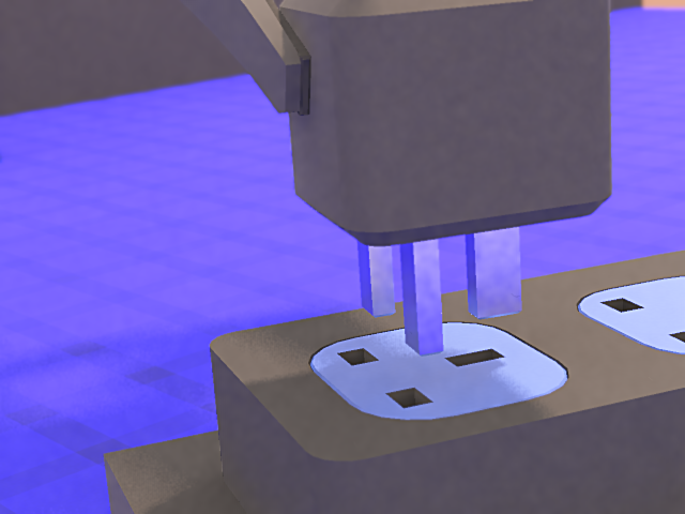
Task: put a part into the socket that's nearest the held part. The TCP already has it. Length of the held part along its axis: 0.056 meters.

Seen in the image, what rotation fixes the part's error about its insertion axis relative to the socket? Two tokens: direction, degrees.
anticlockwise 3

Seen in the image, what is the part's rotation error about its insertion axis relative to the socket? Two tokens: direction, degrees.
clockwise 3

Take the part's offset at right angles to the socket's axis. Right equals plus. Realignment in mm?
-3.6 mm

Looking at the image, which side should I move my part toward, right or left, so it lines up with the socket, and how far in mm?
Left, 3.6 mm

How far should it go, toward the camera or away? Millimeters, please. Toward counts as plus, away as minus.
+1.6 mm
